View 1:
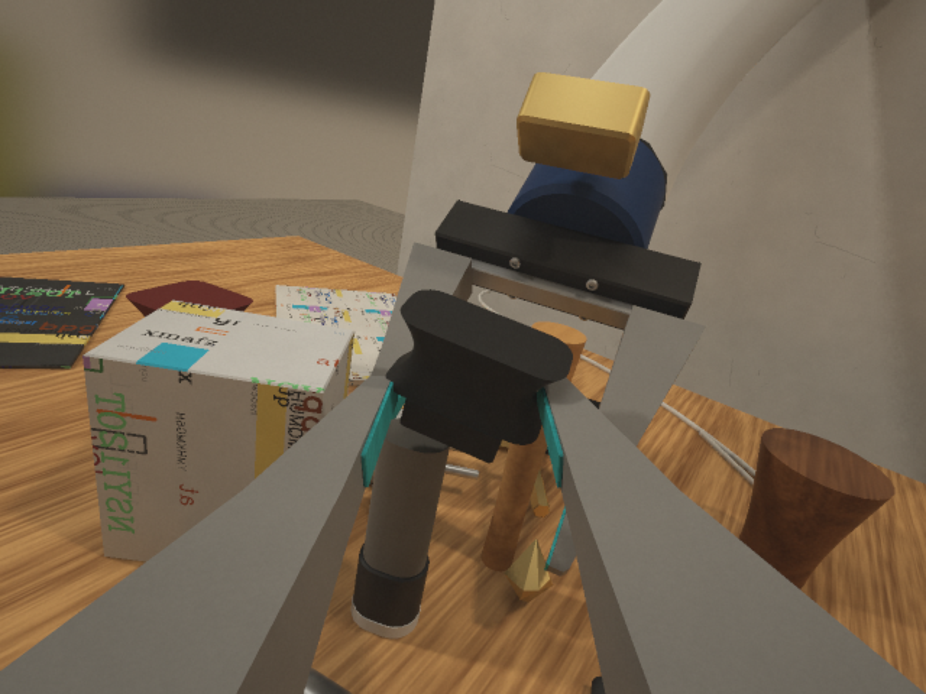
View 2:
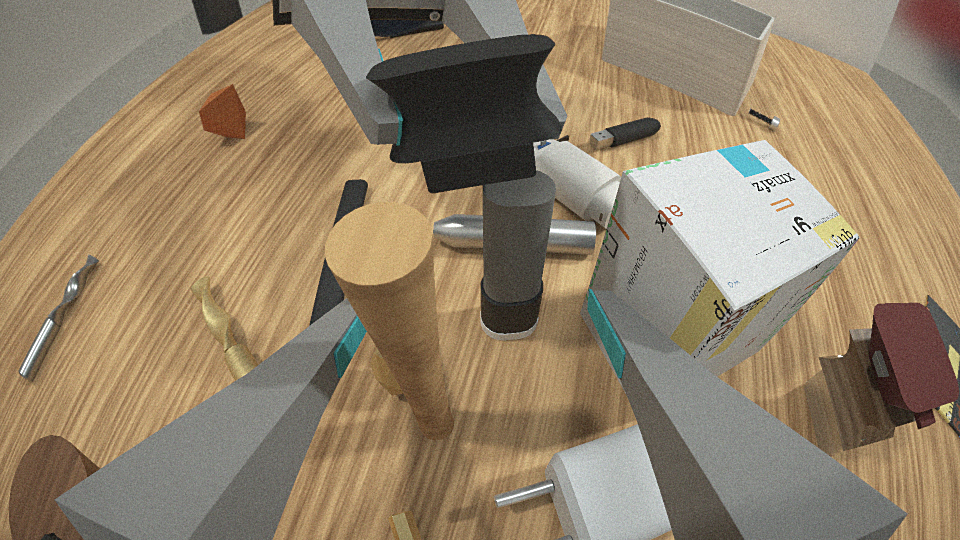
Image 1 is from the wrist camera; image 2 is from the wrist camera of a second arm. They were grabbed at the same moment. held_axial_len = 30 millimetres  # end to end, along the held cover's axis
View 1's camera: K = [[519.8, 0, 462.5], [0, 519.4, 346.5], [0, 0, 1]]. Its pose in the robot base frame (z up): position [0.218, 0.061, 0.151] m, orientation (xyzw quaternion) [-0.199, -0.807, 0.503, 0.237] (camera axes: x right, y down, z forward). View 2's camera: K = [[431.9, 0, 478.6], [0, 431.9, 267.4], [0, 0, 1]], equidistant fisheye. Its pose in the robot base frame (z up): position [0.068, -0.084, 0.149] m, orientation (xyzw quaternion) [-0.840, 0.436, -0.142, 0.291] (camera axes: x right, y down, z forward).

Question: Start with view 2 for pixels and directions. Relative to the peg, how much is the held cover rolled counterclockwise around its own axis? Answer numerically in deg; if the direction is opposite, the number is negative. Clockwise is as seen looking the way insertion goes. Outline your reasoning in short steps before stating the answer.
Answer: Across its bottom, its midline runs from x=429, y=173 to x=530, y=156
Matched to the peg, that would run from x=429, y=174 to x=530, y=156
So it's rolled about 1° clockwise
Answer: -1
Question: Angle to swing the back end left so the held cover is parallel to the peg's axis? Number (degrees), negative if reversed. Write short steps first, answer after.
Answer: Bottom at x=480, y=164
20 mm back along its center line: x=466, y=92
If it were straight, that would be at x=478, y=97
The difference has a component of 13.2 px left
At about 4.33 px/mm, that's 13.2 / 4.33 = 3.0 mm
Its back end leans asin(3.0 / 20) = 9° that way, so its bottom points right
Answer: -9
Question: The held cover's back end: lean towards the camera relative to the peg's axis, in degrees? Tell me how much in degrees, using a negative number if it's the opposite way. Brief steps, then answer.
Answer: Bottom at x=480, y=164
20 mm back along its center line: x=466, y=92
If it were straight, that would be at x=478, y=97
The difference has a component of 6.9 px away from the camera
At about 2.09 px/mm, that's 6.9 / 2.09 = 3.3 mm
Its back end leans asin(3.3 / 20) = 9° that way, so its bottom points towards the camera
Answer: -9
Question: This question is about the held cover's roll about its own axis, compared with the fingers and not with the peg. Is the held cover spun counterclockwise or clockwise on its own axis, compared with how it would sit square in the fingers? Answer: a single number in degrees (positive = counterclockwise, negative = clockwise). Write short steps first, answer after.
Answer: Across its bottom, its midline runs from x=429, y=173 to x=530, y=156
Square in the fingers, that would run from x=431, y=180 to x=526, y=150
So it's rolled about 17° clockwise
Answer: -17
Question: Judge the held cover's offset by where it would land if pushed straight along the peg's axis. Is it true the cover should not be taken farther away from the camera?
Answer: No
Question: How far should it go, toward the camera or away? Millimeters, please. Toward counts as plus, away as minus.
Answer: -1.4 mm
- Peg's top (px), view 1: x=416, y=434
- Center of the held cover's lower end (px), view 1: x=457, y=420
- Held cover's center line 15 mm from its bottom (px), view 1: x=471, y=378
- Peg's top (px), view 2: x=519, y=186
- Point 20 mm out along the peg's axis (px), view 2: x=523, y=125
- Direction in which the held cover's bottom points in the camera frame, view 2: [0.16, 0.73, 0.66]
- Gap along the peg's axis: 8.5 mm
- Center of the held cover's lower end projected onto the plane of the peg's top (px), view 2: x=480, y=189
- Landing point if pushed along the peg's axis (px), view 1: x=451, y=445
